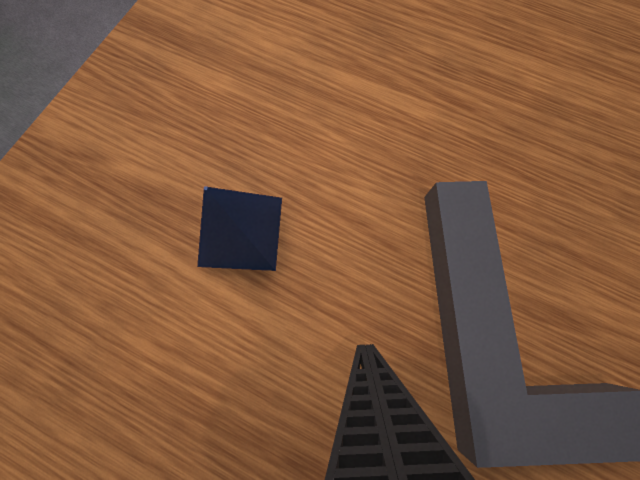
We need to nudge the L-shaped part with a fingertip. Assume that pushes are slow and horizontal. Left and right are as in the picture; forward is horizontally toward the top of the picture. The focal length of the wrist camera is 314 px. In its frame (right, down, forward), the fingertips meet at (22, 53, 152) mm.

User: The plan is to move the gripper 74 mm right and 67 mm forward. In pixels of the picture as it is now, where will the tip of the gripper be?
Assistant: (496, 219)

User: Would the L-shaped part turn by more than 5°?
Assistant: Yes
